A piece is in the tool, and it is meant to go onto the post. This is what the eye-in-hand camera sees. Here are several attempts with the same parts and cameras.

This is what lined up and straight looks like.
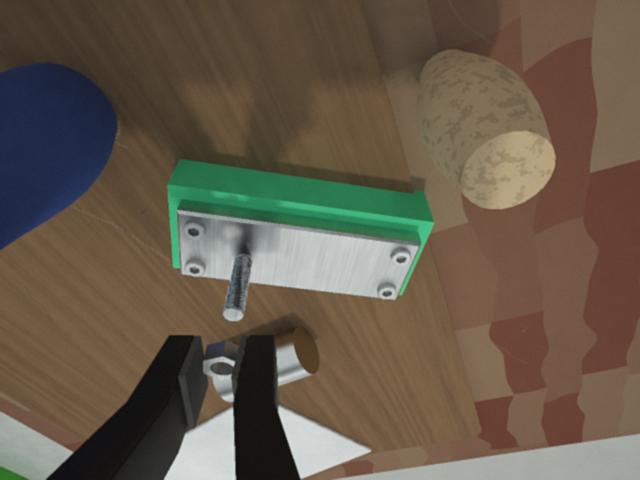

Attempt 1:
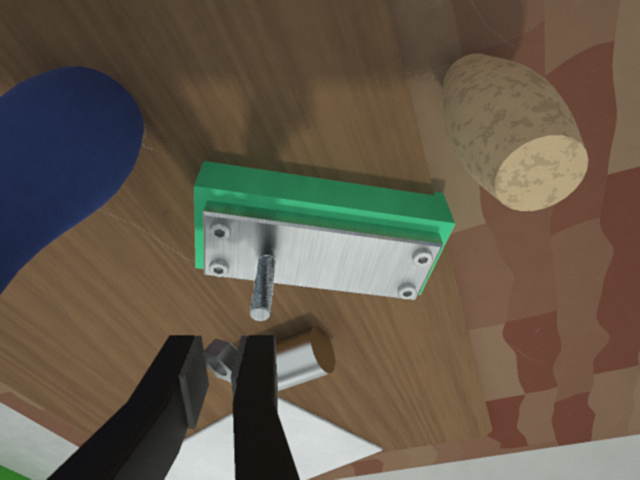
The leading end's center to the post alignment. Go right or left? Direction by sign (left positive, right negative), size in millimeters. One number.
-6.3
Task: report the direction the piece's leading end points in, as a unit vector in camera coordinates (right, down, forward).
[0.52, -0.55, 0.65]

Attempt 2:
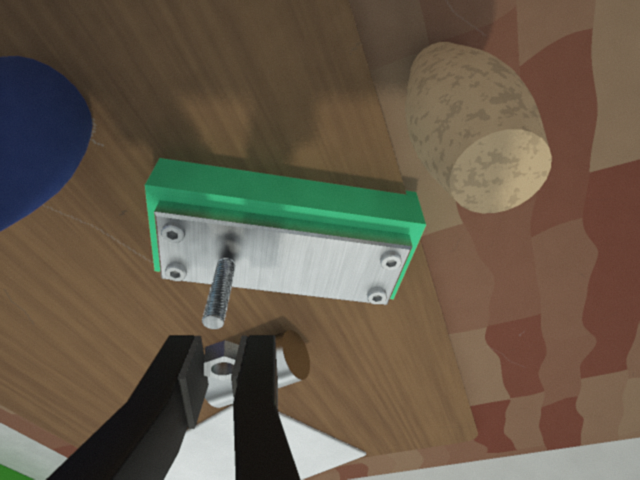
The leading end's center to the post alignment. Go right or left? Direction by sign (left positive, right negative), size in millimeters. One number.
+4.6
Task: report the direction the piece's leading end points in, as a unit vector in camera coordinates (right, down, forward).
[-0.13, -0.66, 0.74]

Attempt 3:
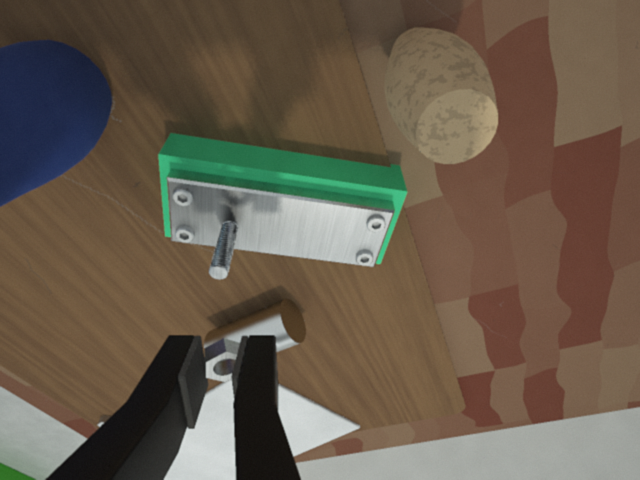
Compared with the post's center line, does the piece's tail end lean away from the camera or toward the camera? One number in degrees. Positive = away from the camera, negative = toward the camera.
-12
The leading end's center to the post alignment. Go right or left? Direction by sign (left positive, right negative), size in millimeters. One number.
+6.3
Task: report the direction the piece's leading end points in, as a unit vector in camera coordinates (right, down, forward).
[-0.31, -0.53, 0.79]

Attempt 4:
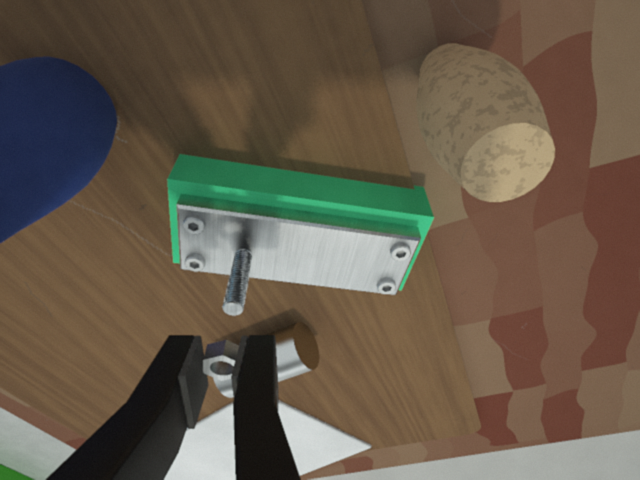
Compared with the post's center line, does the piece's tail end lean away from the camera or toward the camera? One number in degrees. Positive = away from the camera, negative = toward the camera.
-2
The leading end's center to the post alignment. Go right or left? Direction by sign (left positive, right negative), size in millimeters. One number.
+0.4
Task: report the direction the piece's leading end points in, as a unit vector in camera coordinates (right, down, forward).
[0.00, -0.62, 0.78]

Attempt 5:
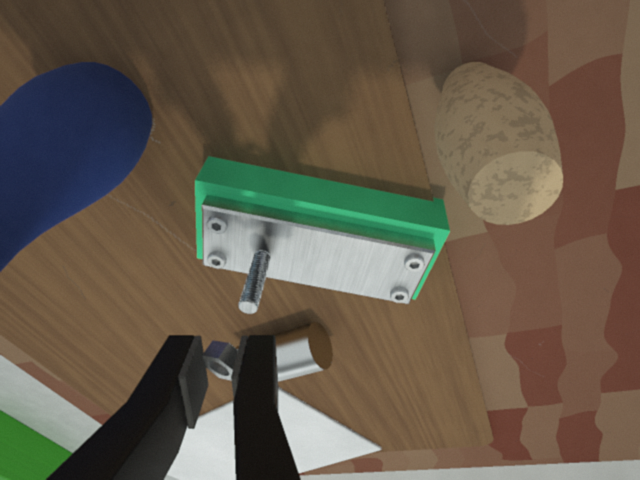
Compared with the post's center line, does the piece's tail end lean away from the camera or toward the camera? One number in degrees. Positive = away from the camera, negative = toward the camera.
+8
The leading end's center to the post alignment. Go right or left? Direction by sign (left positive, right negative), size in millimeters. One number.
-1.5
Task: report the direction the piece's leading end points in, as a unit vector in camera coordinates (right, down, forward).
[0.39, -0.64, 0.66]
